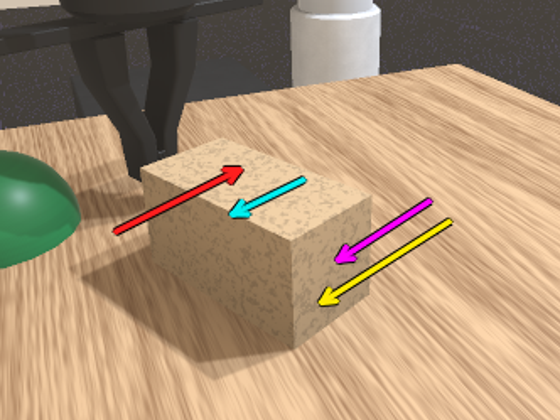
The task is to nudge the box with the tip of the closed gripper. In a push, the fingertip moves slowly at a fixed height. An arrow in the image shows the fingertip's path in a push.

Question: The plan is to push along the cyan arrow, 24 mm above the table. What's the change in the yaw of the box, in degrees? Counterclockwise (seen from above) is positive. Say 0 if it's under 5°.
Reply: 18
